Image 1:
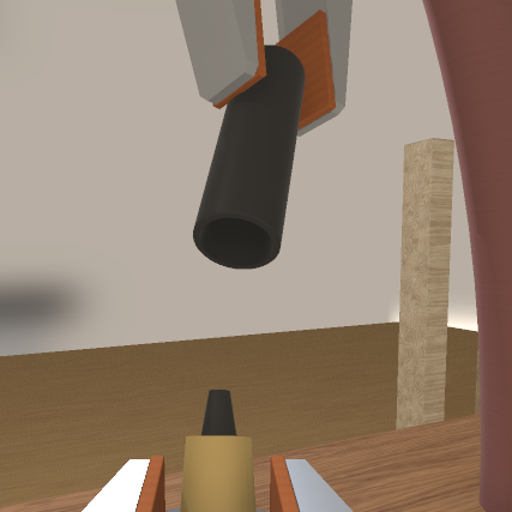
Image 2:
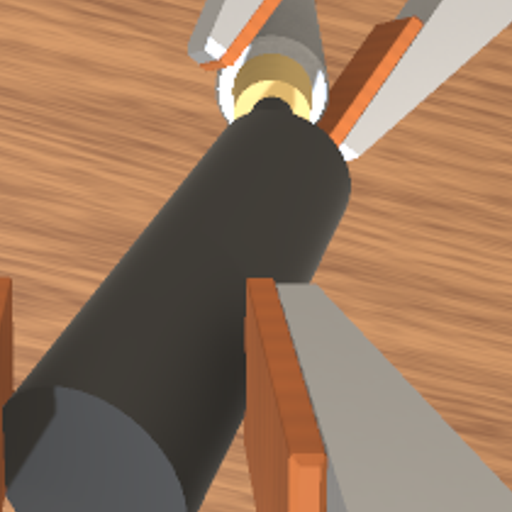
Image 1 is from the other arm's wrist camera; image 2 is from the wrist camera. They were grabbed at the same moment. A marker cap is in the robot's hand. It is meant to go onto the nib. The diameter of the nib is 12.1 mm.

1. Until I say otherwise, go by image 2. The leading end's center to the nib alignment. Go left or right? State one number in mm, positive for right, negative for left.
-1.0
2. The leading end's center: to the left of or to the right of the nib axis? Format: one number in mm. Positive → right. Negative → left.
+1.0
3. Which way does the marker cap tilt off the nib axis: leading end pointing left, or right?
right
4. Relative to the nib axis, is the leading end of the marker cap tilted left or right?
right
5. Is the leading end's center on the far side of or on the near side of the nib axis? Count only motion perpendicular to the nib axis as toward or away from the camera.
near side
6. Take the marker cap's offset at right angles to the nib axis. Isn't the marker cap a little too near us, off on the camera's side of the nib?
Yes
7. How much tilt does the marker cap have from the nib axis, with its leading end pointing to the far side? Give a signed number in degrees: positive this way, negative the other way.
-6
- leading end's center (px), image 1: [235, 243]
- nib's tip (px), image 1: [219, 391]
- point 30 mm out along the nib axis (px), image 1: [221, 229]
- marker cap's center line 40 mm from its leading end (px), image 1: [265, 101]
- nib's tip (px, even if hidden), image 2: [272, 136]
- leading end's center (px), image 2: [281, 173]
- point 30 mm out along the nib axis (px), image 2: [272, 235]
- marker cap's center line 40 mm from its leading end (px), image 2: [133, 405]
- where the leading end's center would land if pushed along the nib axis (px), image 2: [279, 100]
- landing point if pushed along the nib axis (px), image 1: [235, 387]
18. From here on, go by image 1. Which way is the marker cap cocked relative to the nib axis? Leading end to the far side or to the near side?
near side
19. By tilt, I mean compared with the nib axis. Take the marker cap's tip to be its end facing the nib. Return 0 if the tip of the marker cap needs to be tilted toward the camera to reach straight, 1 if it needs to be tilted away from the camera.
1
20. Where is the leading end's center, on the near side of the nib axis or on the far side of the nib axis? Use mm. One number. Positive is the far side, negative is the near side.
-4.5
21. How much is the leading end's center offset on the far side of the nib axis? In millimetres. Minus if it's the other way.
-4.5
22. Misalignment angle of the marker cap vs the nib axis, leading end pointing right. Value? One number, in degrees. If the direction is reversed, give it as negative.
-9
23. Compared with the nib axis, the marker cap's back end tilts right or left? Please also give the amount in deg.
right, 9 deg
